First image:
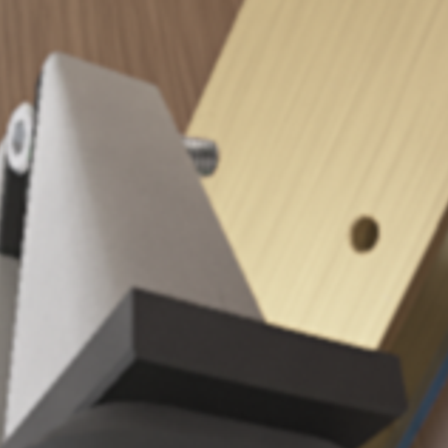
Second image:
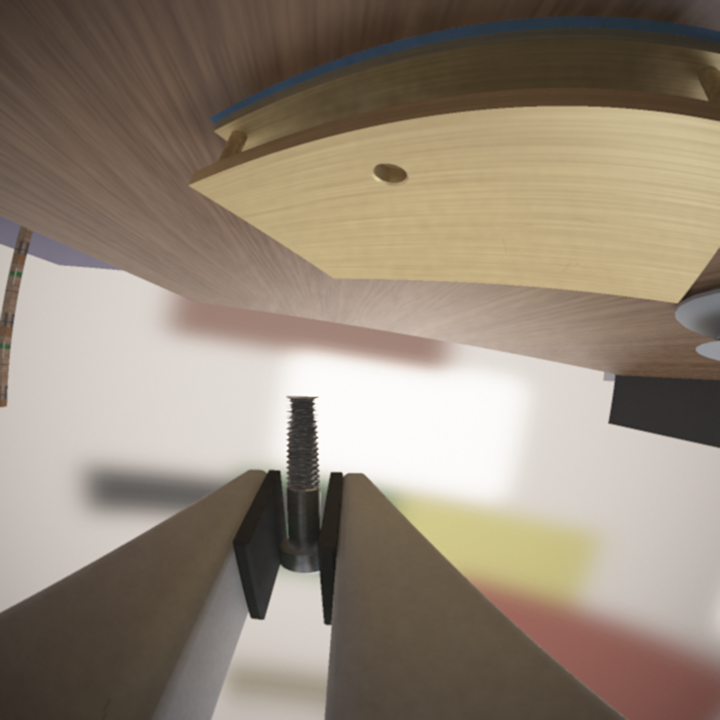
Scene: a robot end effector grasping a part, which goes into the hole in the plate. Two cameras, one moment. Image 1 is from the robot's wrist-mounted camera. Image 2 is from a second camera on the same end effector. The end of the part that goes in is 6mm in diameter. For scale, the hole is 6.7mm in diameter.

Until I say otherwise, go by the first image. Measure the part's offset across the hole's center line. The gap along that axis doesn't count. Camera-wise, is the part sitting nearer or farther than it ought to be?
nearer
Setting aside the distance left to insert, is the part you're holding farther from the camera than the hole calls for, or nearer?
Nearer
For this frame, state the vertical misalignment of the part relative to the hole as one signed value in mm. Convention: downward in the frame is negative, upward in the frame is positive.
+5.1 mm
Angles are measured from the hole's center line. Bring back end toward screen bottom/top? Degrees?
Toward screen top, 9°
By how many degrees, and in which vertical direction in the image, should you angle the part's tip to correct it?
9° down
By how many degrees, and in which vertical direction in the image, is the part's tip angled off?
9° up
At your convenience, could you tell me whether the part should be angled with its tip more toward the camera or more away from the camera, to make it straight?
Away
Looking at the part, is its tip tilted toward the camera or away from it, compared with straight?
toward
